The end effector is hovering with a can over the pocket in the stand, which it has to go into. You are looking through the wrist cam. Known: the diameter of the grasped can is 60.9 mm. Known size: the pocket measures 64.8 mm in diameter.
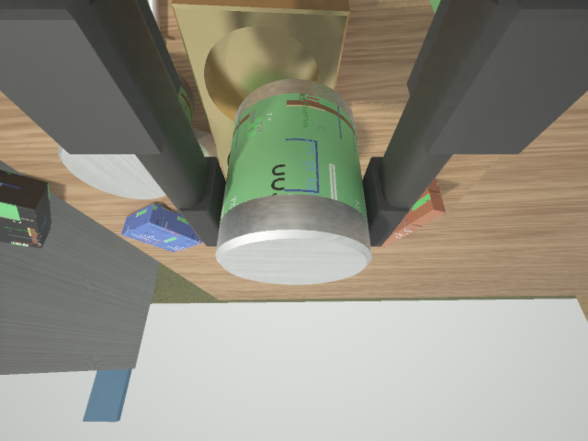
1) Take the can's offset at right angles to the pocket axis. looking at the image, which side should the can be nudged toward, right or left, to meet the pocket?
left
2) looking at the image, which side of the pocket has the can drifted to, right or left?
right
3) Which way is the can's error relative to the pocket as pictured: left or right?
Right
